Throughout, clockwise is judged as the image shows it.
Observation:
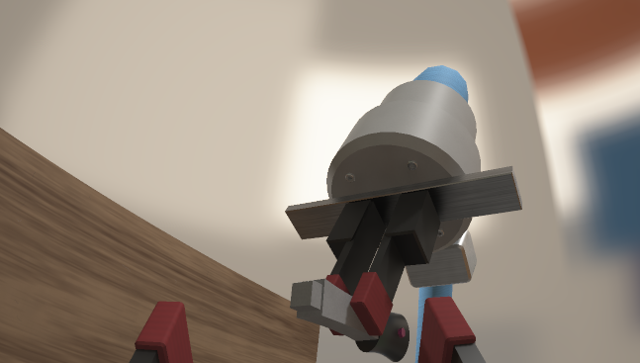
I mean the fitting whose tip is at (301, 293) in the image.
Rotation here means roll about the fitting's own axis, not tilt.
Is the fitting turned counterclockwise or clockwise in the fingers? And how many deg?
counterclockwise, 4 deg
